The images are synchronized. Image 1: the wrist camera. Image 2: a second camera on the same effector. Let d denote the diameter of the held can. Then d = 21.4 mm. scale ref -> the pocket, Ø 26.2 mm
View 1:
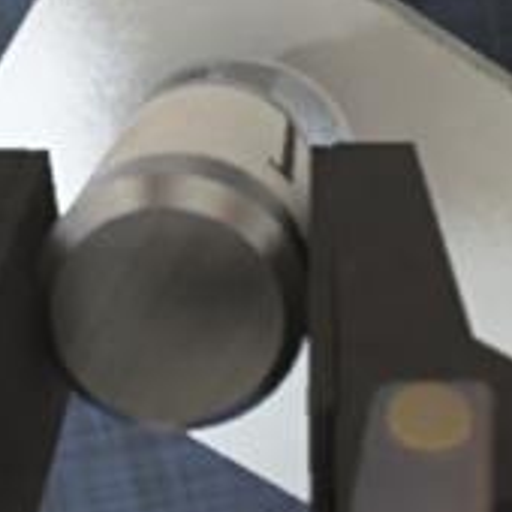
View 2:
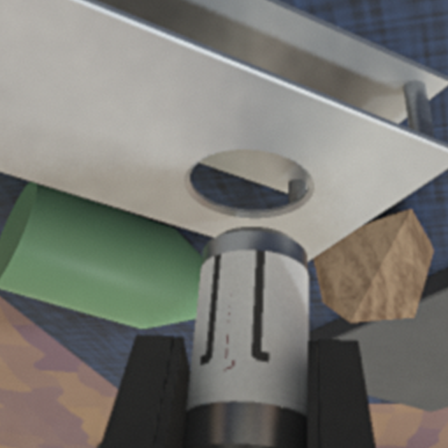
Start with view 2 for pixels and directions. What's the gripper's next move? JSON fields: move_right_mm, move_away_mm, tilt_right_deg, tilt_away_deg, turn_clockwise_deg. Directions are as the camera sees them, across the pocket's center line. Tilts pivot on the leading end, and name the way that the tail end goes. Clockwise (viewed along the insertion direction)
{"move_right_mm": -2.1, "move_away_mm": -3.2, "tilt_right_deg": 0, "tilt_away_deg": 0, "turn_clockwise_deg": 0}
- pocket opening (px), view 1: (240, 170)
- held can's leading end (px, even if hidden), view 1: (215, 171)
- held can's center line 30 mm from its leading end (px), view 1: (182, 270)
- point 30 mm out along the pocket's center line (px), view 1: (217, 258)
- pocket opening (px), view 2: (249, 186)
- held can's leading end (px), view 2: (255, 246)
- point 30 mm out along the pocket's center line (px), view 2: (240, 328)
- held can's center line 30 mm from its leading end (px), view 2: (248, 407)
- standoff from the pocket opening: 12.1 mm
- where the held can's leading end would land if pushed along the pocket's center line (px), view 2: (258, 194)
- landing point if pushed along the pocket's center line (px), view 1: (224, 143)
